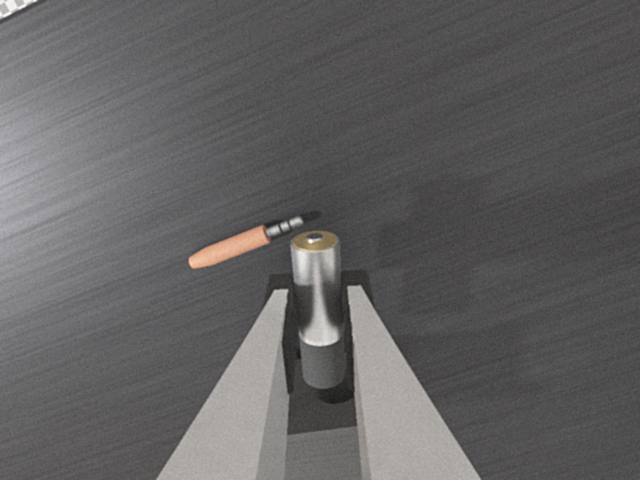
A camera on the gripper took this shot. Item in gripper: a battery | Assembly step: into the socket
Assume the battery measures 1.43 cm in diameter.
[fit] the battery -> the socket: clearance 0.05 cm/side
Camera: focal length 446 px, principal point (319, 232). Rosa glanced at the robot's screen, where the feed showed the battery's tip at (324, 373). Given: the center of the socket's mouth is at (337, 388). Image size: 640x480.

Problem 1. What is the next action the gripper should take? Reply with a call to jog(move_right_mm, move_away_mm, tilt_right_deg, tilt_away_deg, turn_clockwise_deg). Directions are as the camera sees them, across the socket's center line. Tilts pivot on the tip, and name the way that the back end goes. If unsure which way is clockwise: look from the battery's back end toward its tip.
jog(3.4, 4.3, -6, 5, 0)
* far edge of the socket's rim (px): (334, 374)
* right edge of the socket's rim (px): (358, 383)
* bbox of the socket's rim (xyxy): [316, 374, 358, 403]
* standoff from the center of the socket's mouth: 10 mm
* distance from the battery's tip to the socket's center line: 5 mm
